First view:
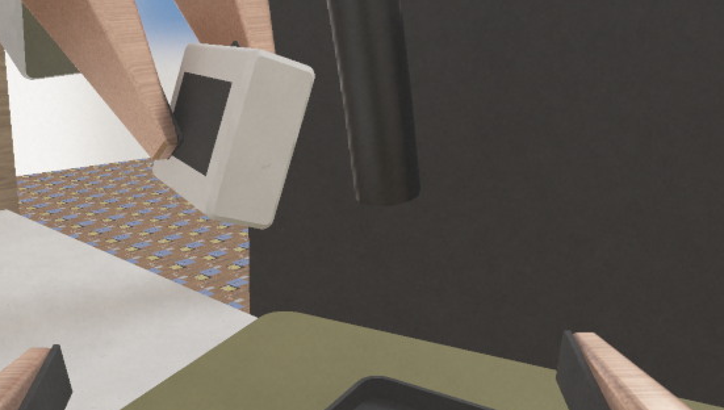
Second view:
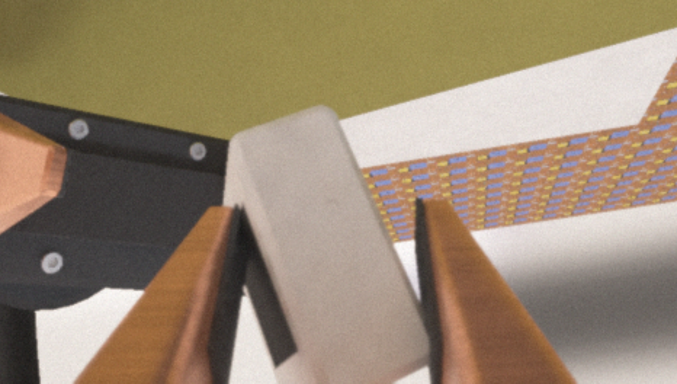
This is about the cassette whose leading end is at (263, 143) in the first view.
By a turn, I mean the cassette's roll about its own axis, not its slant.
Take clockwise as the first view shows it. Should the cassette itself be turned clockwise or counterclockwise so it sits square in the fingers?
counterclockwise

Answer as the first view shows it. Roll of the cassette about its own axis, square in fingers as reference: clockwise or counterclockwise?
clockwise

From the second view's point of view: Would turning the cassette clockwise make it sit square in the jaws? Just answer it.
yes
